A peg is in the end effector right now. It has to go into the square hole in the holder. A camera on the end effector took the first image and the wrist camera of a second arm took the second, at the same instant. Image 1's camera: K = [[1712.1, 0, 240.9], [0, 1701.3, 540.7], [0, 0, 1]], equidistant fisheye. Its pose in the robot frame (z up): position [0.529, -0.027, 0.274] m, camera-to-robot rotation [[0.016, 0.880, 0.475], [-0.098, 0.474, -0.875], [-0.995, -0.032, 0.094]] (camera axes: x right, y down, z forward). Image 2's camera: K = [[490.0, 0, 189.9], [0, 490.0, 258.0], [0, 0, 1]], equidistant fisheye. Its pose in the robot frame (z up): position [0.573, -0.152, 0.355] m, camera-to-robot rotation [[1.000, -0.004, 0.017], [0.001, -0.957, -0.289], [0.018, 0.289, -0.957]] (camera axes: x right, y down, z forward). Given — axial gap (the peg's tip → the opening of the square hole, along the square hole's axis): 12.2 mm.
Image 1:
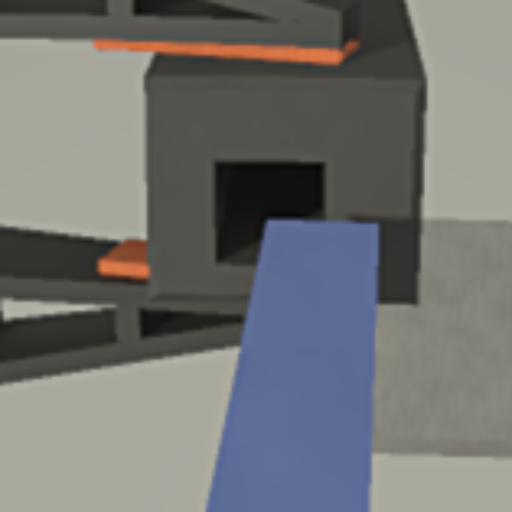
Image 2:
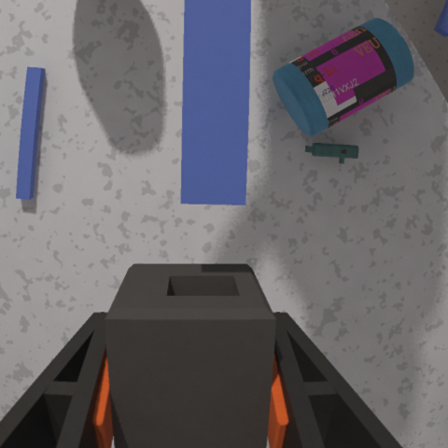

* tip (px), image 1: (321, 273)
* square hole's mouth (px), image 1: (269, 213)
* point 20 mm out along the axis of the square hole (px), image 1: (262, 286)
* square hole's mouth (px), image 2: (202, 285)
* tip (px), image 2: (211, 199)
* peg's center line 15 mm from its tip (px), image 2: (214, 101)
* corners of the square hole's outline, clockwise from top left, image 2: (169, 275), (233, 275), (239, 295), (166, 295)
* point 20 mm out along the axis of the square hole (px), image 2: (203, 148)
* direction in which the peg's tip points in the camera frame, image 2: [-0.02, 0.96, 0.27]
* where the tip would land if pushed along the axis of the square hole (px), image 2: (211, 276)
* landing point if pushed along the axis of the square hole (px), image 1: (321, 229)
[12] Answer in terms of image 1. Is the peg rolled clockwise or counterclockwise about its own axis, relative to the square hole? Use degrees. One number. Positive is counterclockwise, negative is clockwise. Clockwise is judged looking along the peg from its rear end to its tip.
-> 0
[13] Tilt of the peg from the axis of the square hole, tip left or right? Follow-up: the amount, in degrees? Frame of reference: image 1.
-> right, 2°
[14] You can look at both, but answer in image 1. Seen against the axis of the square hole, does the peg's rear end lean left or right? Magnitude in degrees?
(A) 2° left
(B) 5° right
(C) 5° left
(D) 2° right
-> A
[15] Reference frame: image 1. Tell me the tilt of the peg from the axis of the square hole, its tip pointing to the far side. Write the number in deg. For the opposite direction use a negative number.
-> -1
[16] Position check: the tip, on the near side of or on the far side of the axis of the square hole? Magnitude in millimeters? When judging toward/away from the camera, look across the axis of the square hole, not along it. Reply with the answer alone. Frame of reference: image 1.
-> far side, 1.3 mm
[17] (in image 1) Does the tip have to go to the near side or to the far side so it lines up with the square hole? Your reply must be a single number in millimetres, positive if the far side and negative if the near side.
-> -1.3
